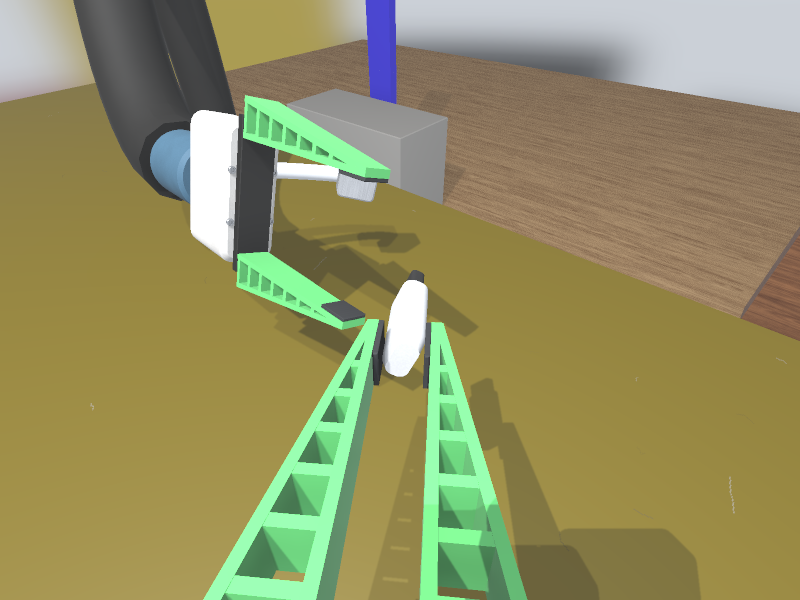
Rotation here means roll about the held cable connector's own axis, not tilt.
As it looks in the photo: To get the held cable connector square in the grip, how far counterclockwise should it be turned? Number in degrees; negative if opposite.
24
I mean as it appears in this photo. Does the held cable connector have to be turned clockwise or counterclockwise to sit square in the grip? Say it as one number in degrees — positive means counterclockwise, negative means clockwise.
24
